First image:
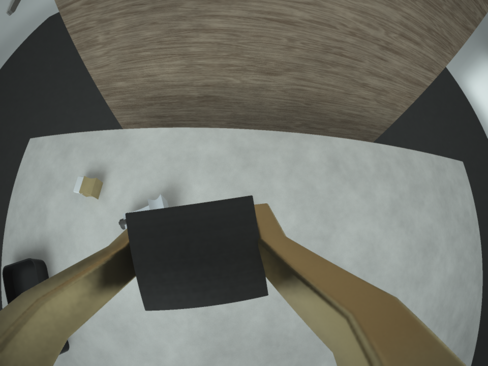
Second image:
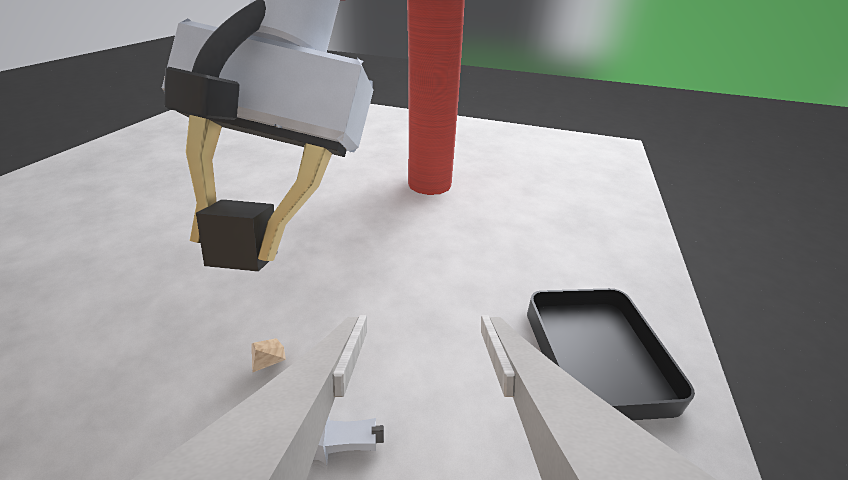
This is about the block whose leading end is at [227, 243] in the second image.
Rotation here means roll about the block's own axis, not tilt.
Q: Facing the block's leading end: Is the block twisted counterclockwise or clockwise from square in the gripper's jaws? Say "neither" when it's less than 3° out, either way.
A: counterclockwise
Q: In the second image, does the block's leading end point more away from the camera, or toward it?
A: toward
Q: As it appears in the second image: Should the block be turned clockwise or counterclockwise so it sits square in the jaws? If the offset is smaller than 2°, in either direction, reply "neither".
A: clockwise
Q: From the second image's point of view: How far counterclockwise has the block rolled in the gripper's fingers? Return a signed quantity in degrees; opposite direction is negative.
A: 8.5
